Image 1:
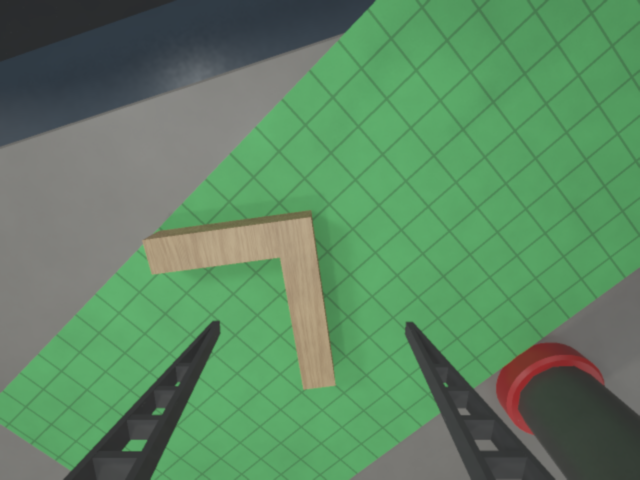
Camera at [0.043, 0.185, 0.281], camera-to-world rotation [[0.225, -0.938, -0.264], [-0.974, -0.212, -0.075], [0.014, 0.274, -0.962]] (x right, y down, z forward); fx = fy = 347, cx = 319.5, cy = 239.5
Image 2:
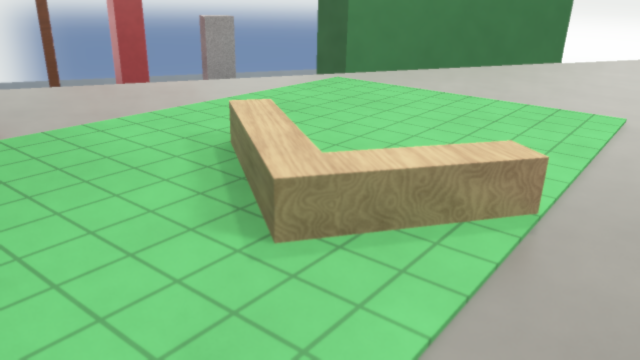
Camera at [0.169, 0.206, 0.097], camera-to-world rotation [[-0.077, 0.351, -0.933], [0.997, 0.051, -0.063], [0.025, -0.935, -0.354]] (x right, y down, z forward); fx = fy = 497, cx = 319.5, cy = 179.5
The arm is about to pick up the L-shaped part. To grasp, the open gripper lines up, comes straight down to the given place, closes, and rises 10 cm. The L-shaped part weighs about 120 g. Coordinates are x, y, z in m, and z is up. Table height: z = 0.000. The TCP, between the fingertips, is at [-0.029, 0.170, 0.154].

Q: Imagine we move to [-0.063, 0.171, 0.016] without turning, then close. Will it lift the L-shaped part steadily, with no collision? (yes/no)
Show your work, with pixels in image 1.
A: Open fingertips: [257, 275] and [350, 276]
Their height above the table: 0.016 m
Way in: clear.
The fingers overlap it by 0.012 m from their tips.
Width at the pads: 0.028 m
Once gripped, the pads press on it about 10° from head-on.
Weight: about 120 g
Center of mass: [272, 279], 0.025 m horizontally from the middle of where it's gripped
The pads can hold that.
Answer: yes

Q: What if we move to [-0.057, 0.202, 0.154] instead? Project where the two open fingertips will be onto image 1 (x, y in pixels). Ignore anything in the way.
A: [134, 369] and [314, 369]

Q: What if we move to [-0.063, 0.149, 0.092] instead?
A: [273, 329] and [397, 330]
